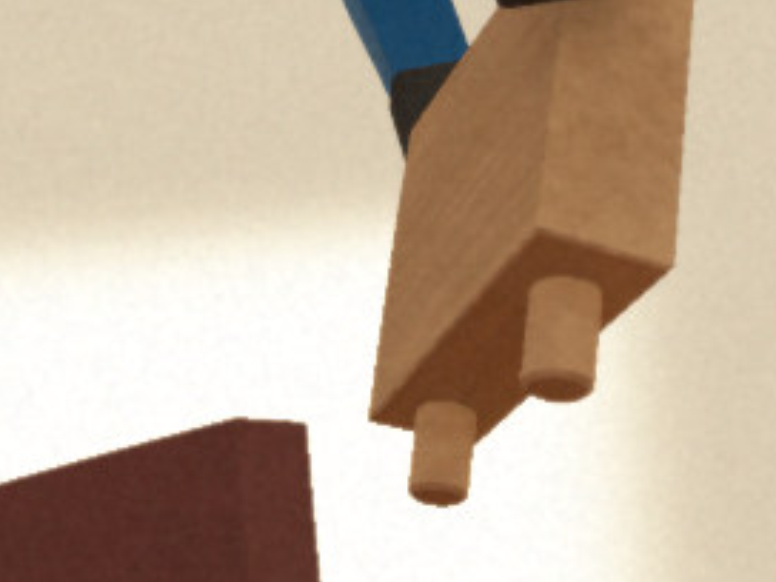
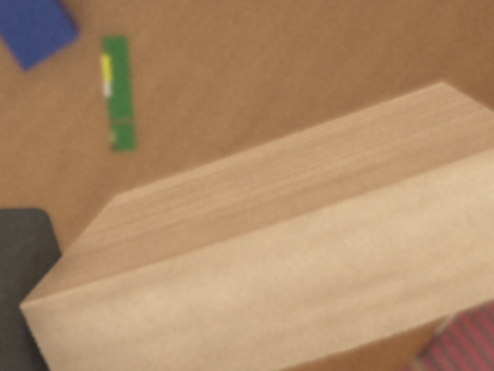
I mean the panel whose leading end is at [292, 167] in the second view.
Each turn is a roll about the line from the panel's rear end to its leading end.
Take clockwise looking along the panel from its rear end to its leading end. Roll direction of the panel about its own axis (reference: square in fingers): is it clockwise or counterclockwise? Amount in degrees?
counterclockwise, 16°
